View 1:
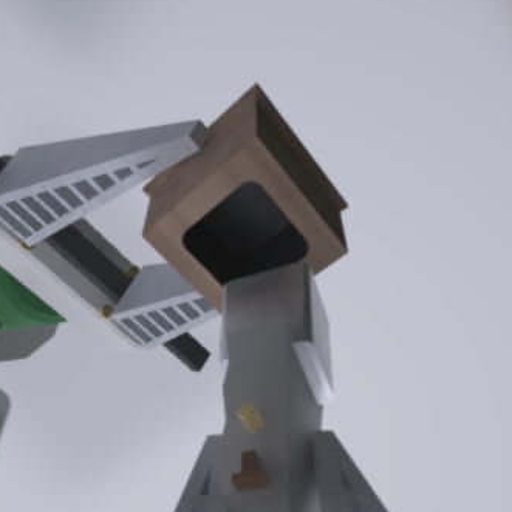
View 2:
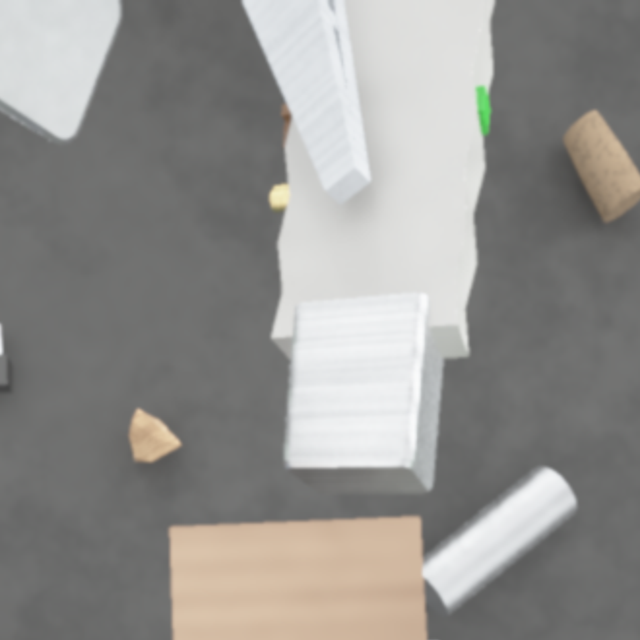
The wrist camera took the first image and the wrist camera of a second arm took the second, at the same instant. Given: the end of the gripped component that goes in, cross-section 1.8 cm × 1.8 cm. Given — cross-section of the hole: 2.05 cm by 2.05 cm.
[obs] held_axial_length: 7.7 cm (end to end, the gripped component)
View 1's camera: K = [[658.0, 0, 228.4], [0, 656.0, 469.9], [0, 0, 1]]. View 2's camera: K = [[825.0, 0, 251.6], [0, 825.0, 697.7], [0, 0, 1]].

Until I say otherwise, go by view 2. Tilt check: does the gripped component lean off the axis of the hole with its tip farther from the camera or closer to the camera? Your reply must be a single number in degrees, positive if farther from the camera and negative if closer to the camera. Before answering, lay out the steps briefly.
Tip at [359, 481]
50 mm back along its center line: [388, 114]
If it were straight, that would be at [343, 144]
The difference has a component of 28.9 px closer to the camera
At about 5.27 px/mm, that's 28.9 / 5.27 = 5.5 mm
Its rear end leans asin(5.5 / 50) = 6° that way, so its tip points farther from the camera
=> 6
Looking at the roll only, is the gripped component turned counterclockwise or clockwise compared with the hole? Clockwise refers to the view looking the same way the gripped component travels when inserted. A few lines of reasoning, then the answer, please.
Across its tip, its midline runs from [302, 481] to [420, 480]
Matched to the hole, that would run from [299, 476] to [420, 485]
So it's rolled about 20° clockwise
=> clockwise
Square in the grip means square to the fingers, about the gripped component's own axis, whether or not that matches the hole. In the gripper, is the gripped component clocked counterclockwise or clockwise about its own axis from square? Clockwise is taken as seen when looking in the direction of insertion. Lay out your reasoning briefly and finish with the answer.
Across its tip, its midline runs from [302, 481] to [420, 480]
Square in the fingers, that would run from [310, 485] to [413, 476]
So it's rolled about 19° counterclockwise
=> counterclockwise
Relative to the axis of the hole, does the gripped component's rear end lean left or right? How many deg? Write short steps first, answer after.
Tip at [359, 481]
50 mm back along its center line: [388, 114]
If it were straight, that would be at [343, 144]
The difference has a component of 43.6 px right
At about 7.16 px/mm, that's 43.6 / 7.16 = 6.1 mm
Its rear end leans asin(6.1 / 50) = 7° that way, so its tip points left
=> right, 7°
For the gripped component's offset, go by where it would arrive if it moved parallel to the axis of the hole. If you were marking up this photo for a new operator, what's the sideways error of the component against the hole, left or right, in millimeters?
Right, 10.1 mm
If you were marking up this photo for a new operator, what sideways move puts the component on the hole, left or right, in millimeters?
Left, 10.1 mm
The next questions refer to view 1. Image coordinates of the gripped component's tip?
[277, 303]
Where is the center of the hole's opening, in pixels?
[245, 244]
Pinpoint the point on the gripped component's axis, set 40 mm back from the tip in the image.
[277, 463]
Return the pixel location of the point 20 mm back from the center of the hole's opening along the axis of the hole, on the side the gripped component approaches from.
[245, 298]
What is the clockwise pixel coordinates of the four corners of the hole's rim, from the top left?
[175, 239], [252, 174], [314, 250], [239, 304]
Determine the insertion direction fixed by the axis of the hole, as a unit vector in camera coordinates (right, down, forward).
[0.02, -0.74, 0.68]
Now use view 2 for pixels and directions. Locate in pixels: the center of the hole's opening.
[291, 552]
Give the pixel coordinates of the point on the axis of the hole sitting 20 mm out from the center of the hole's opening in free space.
[285, 413]
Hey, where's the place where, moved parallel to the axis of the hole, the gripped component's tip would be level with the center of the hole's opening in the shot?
[363, 549]
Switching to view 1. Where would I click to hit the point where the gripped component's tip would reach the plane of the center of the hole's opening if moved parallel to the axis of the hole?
[275, 277]
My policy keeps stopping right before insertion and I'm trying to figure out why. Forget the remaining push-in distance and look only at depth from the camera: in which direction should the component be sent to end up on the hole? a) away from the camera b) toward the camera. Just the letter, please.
b
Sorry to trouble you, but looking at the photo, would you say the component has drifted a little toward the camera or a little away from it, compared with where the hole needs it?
away
